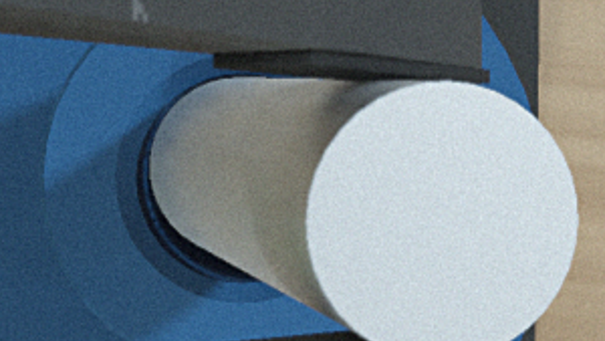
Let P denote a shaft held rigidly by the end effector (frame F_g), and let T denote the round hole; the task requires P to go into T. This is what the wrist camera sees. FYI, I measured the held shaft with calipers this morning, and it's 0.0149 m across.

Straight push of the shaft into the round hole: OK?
No. Tilt the shaft's upper end 9.1 deg to the left and 3.5 deg toward the top of the picture, pivoting on its bottom. Then slide it straight in.

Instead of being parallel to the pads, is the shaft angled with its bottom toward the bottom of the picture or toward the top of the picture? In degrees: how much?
Up, 3.5 deg
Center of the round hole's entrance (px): (242, 178)
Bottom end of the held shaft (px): (239, 166)
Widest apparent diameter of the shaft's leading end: 177 px
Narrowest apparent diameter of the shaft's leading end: 175 px
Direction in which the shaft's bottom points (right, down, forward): [-0.30, -0.06, 0.95]
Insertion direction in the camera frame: [-0.15, 0.00, 0.99]

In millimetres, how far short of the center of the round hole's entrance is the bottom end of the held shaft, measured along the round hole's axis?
Hard to tell from nearly end-on: probably 0 to 8 mm. A side view would help.
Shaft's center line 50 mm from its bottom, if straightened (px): (238, 151)
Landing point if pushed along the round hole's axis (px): (239, 166)
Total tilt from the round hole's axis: 9.7 deg
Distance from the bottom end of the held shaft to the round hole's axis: 1.0 mm
